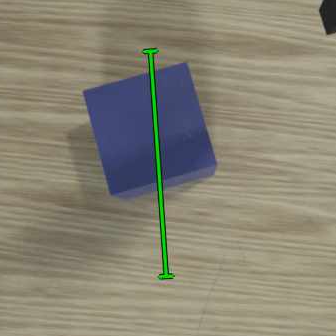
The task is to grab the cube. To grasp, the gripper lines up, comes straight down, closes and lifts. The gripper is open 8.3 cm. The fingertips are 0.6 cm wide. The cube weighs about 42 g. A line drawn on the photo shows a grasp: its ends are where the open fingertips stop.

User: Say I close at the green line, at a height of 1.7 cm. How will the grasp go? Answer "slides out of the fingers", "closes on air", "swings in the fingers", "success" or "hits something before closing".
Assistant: success
